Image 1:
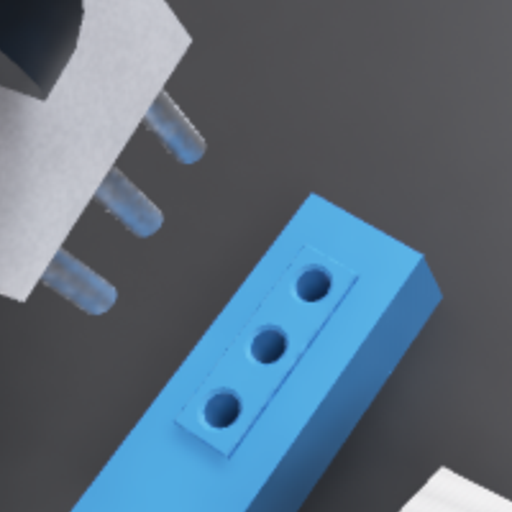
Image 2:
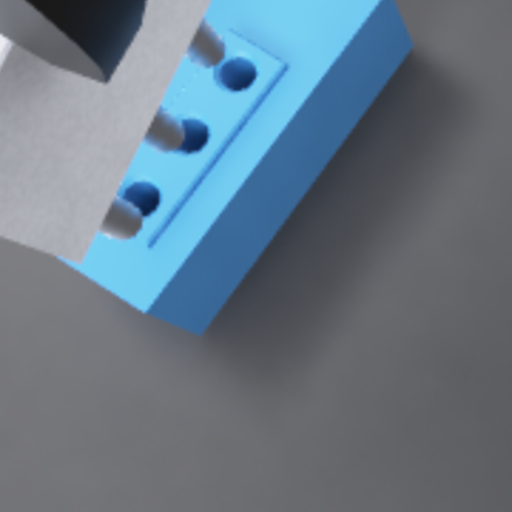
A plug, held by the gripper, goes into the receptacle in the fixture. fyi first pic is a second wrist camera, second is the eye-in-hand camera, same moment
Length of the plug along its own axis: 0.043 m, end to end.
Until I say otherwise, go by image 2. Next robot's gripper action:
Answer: Tilt the plug's back end 3.1° left and 4.1° up in the image, pivoting on its leading end. Roll it 10.8° clockwise, as seen from its back end. Move the plug 9 mm left and 10 mm up in the image. Then push it straight in.

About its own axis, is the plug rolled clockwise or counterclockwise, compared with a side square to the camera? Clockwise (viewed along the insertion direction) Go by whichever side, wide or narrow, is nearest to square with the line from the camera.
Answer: counterclockwise
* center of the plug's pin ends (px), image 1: (146, 221)
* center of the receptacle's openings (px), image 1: (266, 345)
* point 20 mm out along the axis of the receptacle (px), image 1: (215, 303)
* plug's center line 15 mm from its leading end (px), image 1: (80, 160)
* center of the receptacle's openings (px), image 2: (188, 133)
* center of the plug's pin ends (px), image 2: (165, 134)
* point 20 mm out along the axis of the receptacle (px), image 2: (124, 77)
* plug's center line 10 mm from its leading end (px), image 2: (130, 108)
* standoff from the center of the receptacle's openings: 25 mm
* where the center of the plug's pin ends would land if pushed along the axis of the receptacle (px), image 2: (240, 197)
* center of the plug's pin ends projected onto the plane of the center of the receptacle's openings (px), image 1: (221, 287)
